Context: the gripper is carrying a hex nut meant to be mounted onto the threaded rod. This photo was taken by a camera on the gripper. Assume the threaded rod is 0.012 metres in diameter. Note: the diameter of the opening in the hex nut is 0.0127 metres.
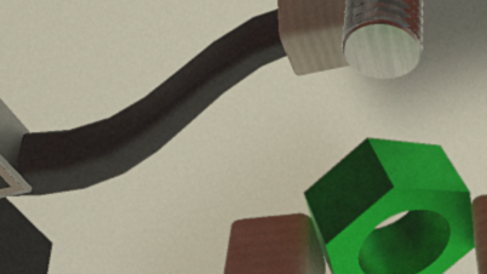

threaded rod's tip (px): (382, 52)
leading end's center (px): (378, 195)
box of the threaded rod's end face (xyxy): [342, 22, 421, 80]
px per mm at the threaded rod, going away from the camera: 5.0
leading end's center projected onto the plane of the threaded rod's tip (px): (384, 84)
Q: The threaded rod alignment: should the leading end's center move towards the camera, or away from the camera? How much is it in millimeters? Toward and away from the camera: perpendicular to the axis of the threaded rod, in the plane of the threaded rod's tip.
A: 6.6 mm towards
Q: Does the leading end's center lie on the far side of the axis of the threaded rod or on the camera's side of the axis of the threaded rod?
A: far side
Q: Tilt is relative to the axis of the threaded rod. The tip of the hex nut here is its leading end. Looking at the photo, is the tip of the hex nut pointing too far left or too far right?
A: It's pointing too far left.
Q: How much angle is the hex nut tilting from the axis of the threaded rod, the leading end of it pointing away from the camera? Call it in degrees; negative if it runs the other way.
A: 11
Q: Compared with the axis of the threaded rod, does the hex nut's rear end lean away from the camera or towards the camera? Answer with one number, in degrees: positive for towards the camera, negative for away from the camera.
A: 11
